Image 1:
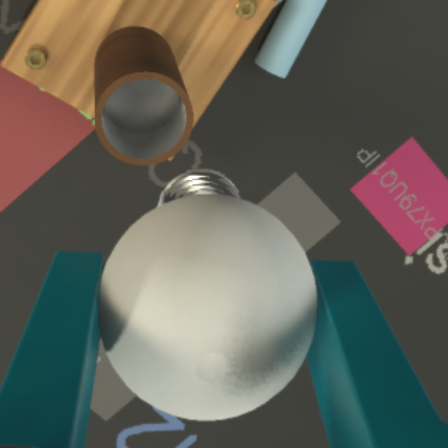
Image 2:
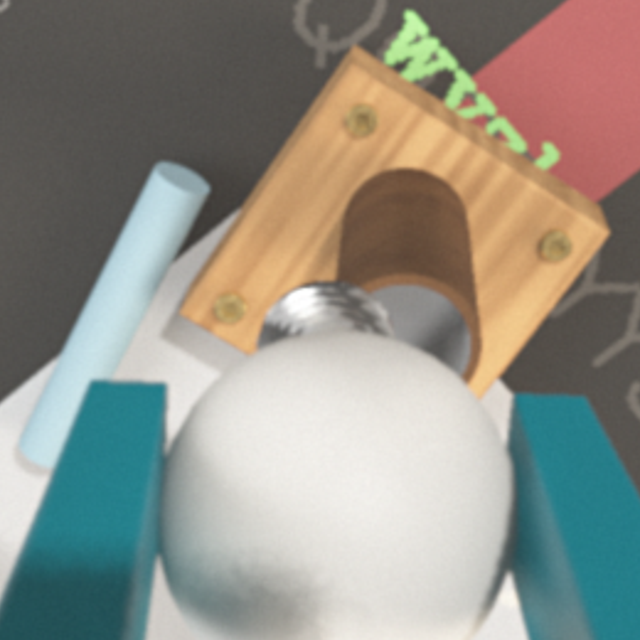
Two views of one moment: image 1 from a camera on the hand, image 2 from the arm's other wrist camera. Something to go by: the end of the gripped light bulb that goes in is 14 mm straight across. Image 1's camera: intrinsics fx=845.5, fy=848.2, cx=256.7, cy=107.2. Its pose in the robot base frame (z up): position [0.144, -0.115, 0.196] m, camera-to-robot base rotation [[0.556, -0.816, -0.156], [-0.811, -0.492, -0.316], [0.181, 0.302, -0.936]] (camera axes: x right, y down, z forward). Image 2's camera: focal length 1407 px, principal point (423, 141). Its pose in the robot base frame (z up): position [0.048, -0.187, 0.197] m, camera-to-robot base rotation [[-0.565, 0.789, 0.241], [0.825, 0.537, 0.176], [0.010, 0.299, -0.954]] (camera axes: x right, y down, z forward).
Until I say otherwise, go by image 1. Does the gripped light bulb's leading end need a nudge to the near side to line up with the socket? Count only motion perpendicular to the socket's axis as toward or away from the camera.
yes
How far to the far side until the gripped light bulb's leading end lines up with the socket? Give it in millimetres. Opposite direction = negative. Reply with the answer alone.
-10.7
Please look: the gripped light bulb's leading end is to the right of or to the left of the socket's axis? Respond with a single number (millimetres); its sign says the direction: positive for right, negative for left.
5.9
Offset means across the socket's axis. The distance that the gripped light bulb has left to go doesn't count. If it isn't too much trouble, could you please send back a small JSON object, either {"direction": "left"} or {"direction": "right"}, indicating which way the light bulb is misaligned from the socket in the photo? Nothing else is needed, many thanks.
{"direction": "right"}
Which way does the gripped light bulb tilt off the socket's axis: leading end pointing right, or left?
right
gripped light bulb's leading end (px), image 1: (200, 205)
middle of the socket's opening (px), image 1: (144, 119)
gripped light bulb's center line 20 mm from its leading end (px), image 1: (205, 263)
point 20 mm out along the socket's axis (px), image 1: (151, 159)
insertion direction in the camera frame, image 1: [-0.18, -0.30, 0.94]
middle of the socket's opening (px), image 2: (404, 345)
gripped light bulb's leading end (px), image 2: (326, 340)
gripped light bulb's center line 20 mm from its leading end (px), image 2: (333, 441)
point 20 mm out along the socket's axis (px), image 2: (404, 432)
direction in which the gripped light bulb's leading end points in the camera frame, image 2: [-0.10, -0.30, 0.95]
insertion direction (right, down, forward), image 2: [-0.01, -0.30, 0.95]
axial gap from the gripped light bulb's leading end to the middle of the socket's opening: 18.2 mm
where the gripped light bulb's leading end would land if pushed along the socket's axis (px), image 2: (335, 270)
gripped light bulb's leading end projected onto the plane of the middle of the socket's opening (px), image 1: (188, 165)
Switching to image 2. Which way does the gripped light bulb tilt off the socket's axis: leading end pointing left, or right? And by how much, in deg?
5 degrees left
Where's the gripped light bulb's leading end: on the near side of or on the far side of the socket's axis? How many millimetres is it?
8.8 mm to the near side
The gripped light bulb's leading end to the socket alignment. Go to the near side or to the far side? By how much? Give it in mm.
8.8 mm to the far side
